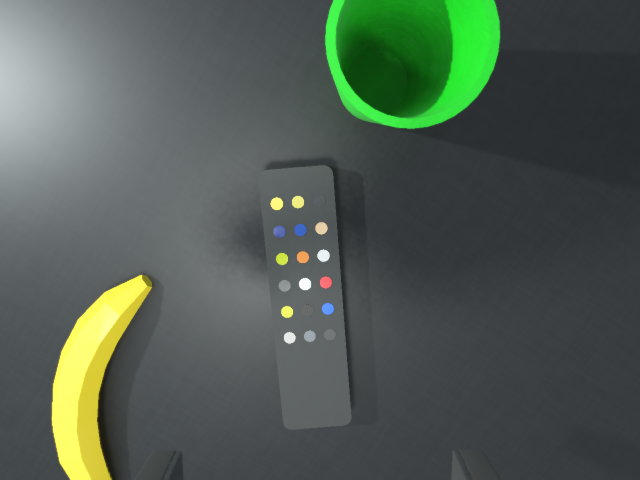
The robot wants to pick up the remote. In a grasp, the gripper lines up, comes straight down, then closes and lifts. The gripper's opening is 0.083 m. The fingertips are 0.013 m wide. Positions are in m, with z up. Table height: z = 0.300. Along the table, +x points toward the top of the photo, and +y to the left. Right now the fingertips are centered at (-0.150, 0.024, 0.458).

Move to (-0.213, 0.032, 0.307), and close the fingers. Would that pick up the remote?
Yes
